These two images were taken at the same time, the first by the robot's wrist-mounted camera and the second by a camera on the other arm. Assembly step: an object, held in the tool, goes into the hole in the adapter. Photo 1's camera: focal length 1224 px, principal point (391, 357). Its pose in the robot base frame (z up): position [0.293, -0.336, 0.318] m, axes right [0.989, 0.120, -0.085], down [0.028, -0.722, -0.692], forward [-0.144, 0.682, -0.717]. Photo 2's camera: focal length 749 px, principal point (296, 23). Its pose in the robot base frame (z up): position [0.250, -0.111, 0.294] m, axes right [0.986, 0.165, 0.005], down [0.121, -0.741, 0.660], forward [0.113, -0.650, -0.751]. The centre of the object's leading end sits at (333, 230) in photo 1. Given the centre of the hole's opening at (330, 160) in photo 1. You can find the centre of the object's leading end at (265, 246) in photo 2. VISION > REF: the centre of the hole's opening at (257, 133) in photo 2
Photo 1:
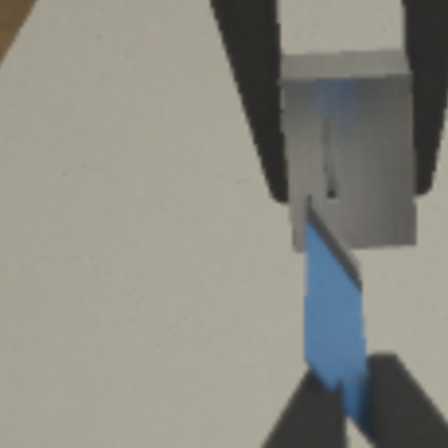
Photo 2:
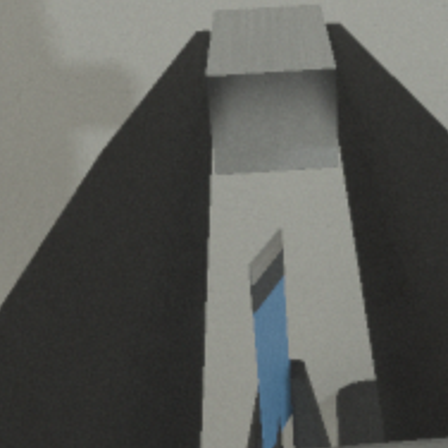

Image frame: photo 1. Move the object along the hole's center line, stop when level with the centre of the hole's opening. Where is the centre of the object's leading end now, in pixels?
(331, 171)

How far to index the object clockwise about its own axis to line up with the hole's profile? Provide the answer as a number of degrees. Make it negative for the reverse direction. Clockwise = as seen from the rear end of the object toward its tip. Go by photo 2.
+31

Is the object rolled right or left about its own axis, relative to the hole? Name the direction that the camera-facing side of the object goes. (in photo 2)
Left

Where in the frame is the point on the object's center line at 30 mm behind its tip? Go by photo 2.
(274, 378)

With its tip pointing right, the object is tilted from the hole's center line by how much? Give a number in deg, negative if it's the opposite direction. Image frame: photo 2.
0

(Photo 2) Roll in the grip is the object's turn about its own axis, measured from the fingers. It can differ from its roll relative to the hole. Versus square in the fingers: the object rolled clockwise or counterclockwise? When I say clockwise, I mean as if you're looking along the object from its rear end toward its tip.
Counterclockwise

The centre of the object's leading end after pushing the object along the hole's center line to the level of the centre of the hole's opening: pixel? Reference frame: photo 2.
(257, 128)

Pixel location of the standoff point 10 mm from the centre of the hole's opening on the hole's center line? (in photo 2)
(260, 186)

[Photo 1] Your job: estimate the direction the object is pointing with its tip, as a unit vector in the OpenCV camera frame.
[-0.05, -0.44, 0.90]

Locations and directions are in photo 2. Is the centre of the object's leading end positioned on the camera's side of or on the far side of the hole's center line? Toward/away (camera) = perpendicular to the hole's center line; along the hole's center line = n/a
Far side

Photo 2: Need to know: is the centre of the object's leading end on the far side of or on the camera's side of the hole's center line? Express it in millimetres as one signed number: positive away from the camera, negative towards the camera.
+1.6

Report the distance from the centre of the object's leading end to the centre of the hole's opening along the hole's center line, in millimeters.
23.3 mm

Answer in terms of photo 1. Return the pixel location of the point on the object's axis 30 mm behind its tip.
(336, 333)

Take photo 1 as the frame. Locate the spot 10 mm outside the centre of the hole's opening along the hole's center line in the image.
(330, 183)
